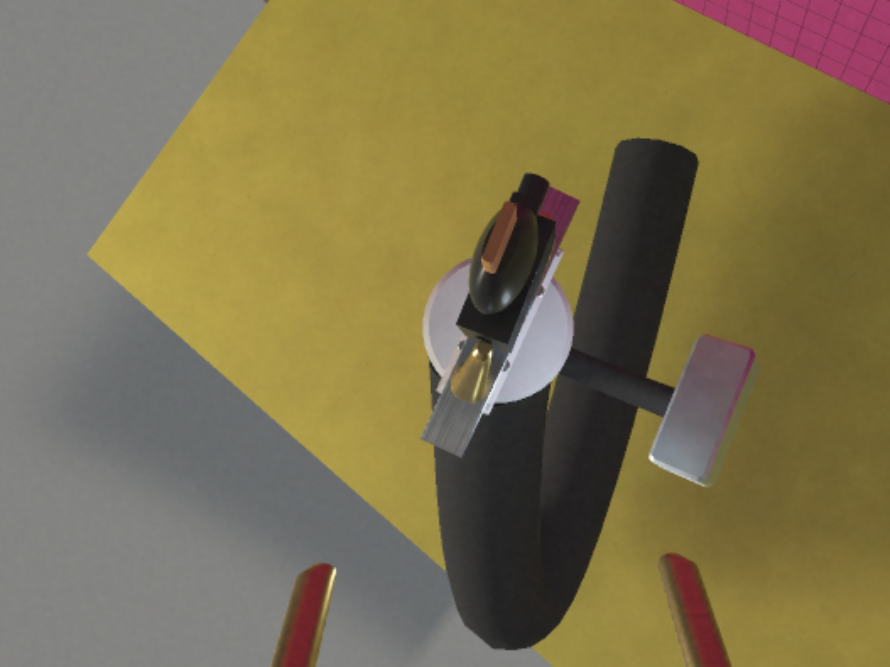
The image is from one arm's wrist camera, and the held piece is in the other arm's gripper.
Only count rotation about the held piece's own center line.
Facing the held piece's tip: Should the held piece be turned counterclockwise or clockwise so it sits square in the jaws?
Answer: clockwise

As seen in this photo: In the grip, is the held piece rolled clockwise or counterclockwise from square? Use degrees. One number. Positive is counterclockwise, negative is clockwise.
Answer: 3

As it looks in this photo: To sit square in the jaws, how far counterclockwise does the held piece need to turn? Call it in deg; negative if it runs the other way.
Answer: -3
